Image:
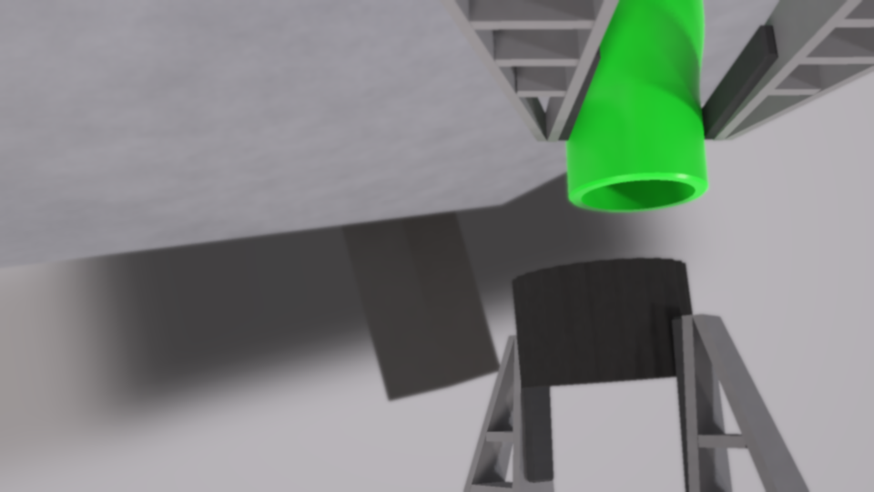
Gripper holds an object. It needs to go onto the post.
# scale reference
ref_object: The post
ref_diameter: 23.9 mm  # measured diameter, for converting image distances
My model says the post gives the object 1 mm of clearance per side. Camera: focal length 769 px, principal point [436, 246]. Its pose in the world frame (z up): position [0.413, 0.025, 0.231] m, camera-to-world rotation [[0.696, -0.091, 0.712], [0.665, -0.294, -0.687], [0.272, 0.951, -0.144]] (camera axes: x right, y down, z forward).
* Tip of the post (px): [637, 195]
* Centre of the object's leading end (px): [597, 274]
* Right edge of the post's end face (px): [705, 190]
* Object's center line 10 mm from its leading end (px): [603, 329]
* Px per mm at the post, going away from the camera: 1.5
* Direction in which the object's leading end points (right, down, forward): [-0.07, -0.98, 0.20]
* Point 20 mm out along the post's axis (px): [645, 308]
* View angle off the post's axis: 75 deg
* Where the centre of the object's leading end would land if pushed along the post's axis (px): [593, 206]
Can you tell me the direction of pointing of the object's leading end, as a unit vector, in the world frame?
[0.18, 0.10, -0.98]
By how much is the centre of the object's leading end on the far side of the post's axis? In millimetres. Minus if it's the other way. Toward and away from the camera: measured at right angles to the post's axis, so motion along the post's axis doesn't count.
5.3
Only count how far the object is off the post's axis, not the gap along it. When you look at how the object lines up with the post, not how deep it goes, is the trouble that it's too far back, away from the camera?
Yes
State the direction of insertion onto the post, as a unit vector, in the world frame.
[0.23, 0.13, -0.96]
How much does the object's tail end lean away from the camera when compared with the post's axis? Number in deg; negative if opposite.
1
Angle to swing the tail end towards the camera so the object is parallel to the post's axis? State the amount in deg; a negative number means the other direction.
1
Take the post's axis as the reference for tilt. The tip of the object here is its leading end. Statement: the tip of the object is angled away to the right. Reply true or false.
false
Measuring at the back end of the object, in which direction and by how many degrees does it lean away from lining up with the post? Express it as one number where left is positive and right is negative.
-3°
